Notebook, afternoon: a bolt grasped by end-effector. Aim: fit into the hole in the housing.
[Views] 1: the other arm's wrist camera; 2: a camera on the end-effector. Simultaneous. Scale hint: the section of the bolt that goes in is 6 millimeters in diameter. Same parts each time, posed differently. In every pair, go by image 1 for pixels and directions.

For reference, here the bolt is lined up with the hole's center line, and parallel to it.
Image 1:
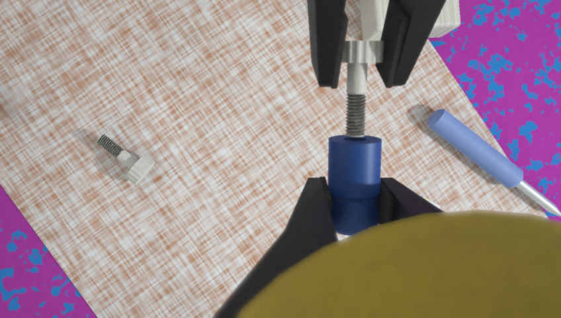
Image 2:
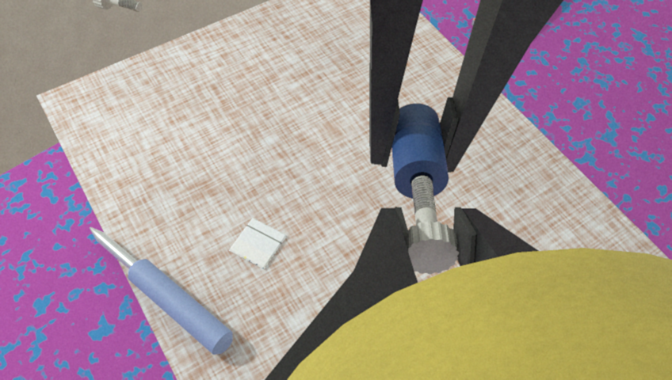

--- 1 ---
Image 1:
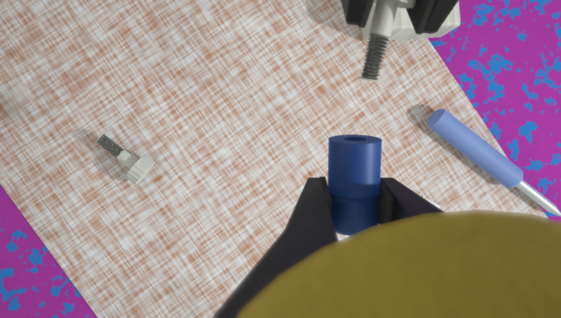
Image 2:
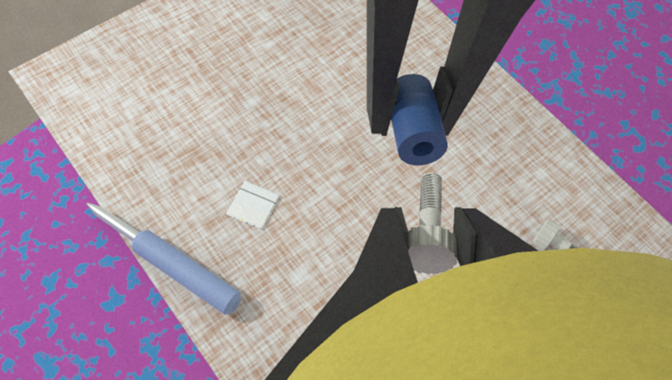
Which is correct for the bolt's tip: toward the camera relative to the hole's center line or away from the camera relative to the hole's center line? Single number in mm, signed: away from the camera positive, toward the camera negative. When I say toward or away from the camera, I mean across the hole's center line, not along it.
-6.0
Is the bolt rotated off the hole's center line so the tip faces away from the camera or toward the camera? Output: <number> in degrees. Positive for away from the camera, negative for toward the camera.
-4
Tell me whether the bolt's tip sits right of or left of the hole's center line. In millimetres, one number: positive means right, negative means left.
+3.3
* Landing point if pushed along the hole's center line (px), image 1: x=366, y=143

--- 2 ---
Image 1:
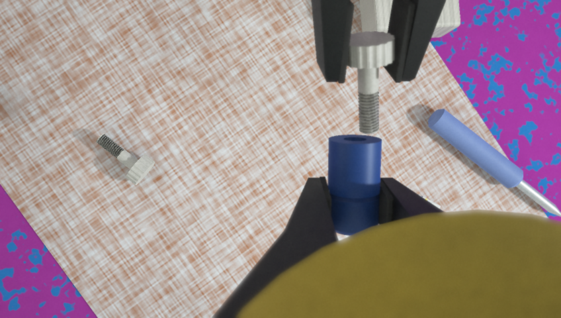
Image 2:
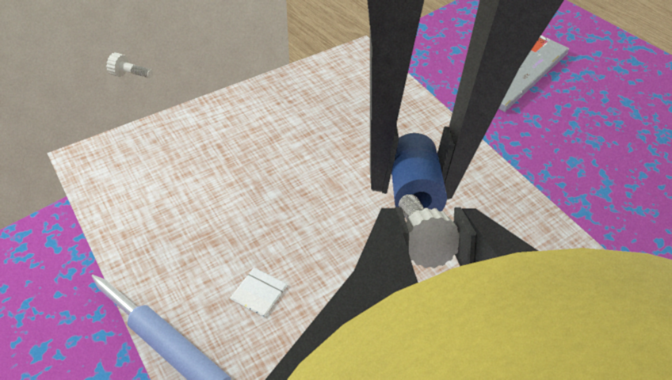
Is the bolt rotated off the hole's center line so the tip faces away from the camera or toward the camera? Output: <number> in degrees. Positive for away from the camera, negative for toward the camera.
+17
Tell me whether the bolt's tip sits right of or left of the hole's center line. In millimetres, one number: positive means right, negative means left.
+4.0
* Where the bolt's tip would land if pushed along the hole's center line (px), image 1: x=368, y=139
